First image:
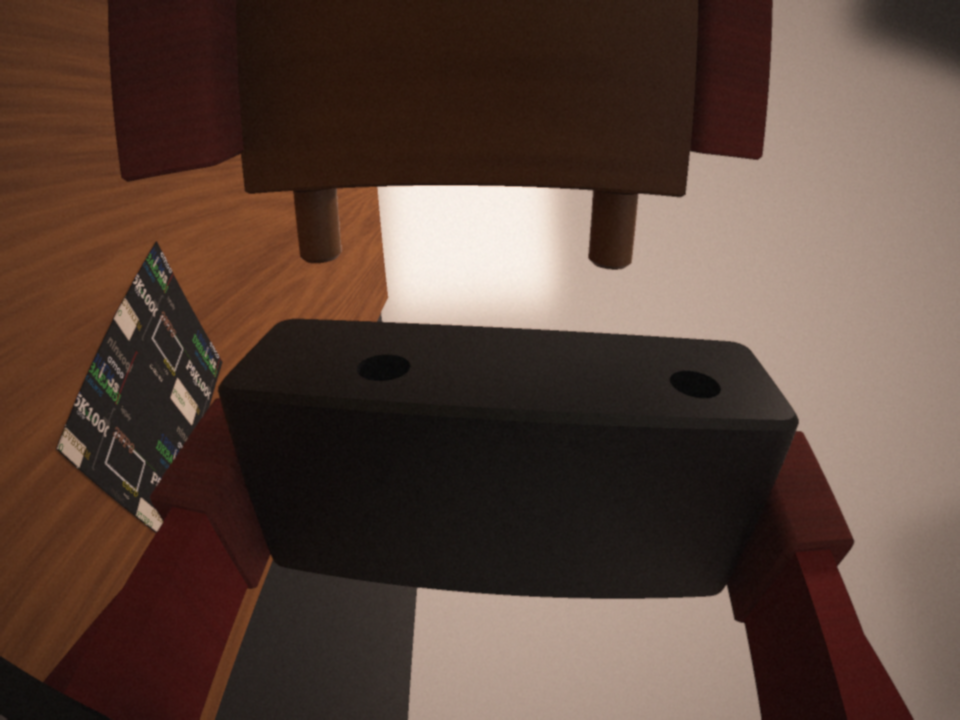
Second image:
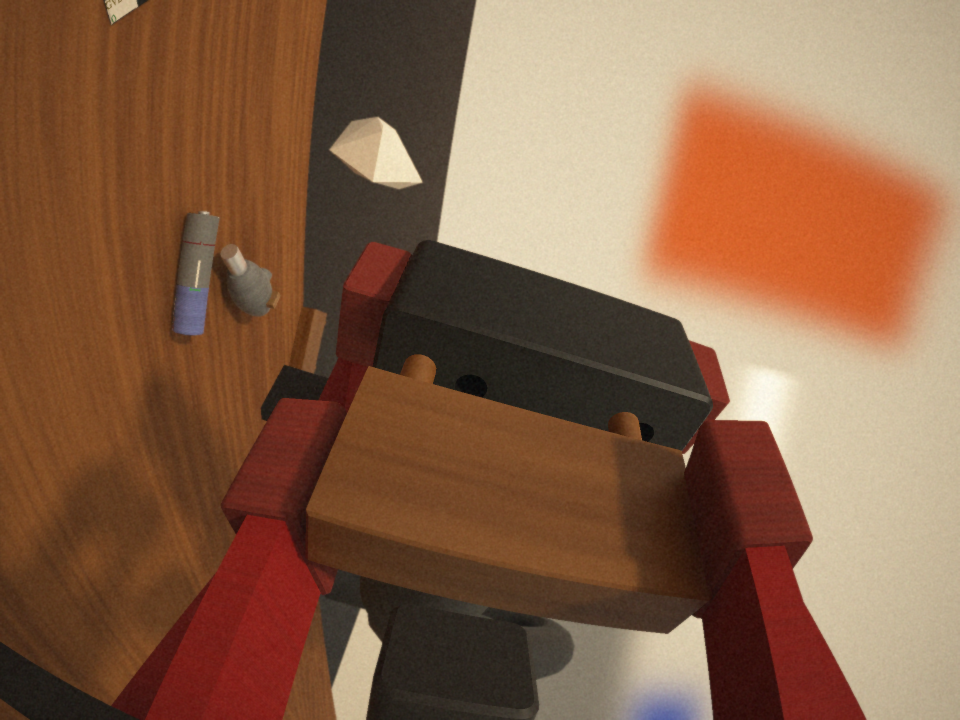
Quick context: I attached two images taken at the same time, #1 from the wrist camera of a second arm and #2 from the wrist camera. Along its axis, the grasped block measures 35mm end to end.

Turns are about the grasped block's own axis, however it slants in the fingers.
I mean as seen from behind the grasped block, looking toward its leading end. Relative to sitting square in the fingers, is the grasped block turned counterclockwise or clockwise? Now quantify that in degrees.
clockwise, 16°
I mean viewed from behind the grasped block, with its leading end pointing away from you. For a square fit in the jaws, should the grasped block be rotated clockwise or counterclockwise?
counterclockwise
